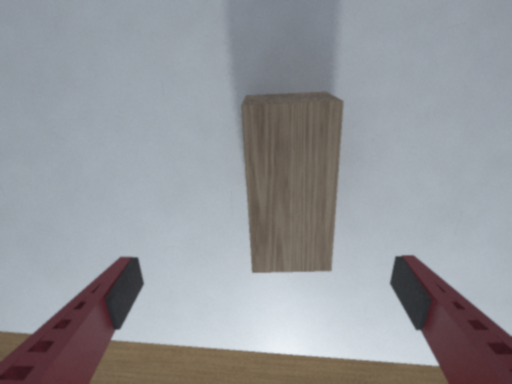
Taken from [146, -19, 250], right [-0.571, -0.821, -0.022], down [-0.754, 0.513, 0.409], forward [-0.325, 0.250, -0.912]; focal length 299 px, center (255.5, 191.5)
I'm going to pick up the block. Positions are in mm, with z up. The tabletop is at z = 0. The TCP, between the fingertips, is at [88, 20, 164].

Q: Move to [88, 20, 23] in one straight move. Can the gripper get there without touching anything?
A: No.
